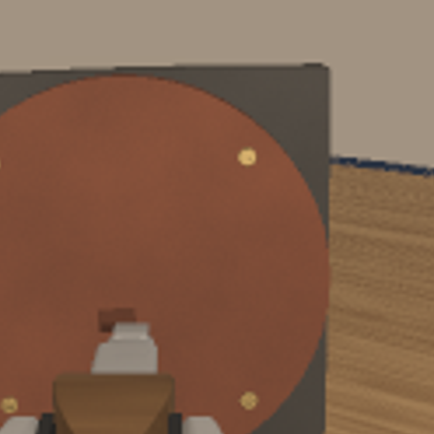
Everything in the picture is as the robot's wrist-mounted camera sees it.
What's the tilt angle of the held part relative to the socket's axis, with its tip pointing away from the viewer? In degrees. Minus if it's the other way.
3
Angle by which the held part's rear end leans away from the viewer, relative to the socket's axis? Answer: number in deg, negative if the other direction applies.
-3
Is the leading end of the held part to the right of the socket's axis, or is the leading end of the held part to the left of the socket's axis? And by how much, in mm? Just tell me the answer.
right, 4.2 mm
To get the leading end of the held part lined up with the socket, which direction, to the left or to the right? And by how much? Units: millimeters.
left, 4.2 mm
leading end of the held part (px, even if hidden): [132, 333]
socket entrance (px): [117, 320]
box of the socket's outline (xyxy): [99, 308, 136, 332]
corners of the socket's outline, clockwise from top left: [99, 309], [135, 308], [136, 331], [100, 332]
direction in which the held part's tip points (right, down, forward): [0.00, -0.28, 0.96]
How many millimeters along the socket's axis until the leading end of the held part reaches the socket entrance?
Unclear from this far: roughly 0 to 24 mm. A closer look would help.
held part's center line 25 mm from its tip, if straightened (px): [126, 368]
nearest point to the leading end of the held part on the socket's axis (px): [115, 333]
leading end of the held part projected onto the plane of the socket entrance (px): [133, 320]
